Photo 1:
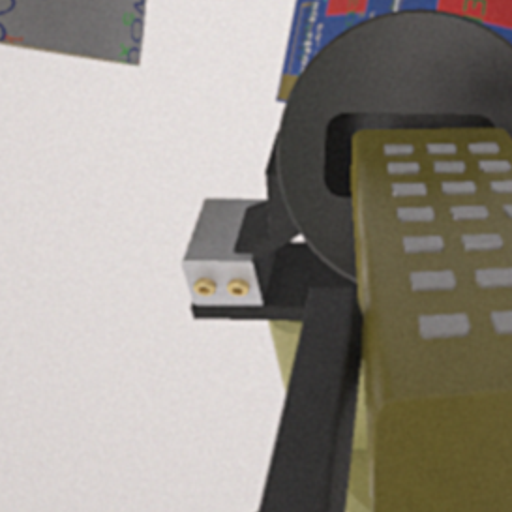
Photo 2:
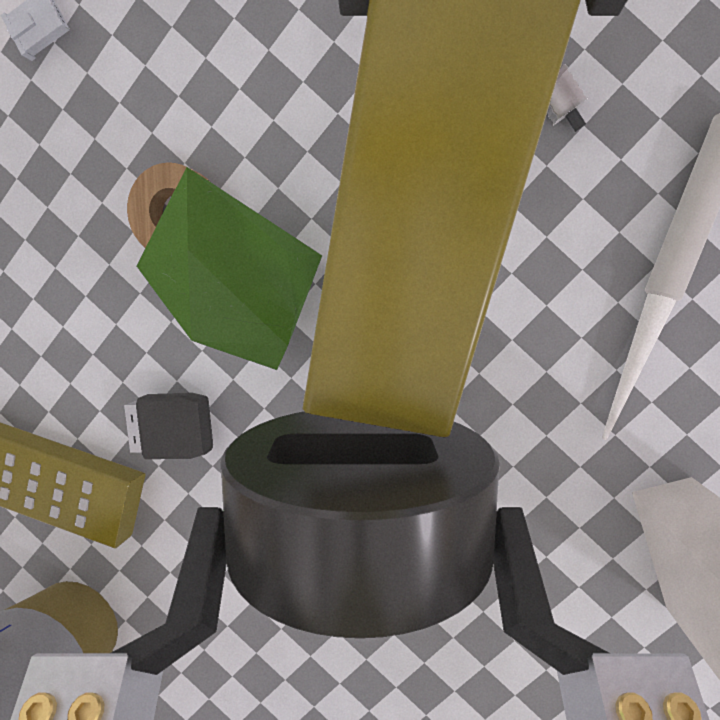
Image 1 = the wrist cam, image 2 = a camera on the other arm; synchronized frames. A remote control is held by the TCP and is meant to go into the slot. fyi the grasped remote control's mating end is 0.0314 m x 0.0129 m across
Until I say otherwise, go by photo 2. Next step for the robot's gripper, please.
Swing the remote control's back end 11° to the left and 10° away from the viewer, pivoting on its tip. Move the remote control 5.0 mm to the left. Then guide it straight in.
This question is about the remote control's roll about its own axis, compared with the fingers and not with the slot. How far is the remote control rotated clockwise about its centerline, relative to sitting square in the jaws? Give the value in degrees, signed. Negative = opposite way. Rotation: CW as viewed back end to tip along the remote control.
1
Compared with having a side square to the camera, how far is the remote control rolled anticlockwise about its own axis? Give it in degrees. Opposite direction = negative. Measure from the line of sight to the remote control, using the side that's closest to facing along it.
7
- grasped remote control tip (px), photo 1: (431, 160)
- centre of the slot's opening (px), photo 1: (410, 155)
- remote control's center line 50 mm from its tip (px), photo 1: (465, 250)
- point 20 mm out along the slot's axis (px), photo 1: (399, 164)
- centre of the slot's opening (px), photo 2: (353, 447)
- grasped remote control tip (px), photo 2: (376, 411)
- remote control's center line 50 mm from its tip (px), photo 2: (432, 169)
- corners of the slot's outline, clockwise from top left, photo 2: (277, 433), (429, 433), (441, 464), (263, 464)
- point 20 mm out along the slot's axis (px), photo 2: (352, 359)
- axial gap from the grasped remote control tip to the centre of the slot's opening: 8.5 mm
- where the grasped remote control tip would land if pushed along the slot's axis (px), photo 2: (375, 447)
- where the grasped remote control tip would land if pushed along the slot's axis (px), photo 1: (434, 156)
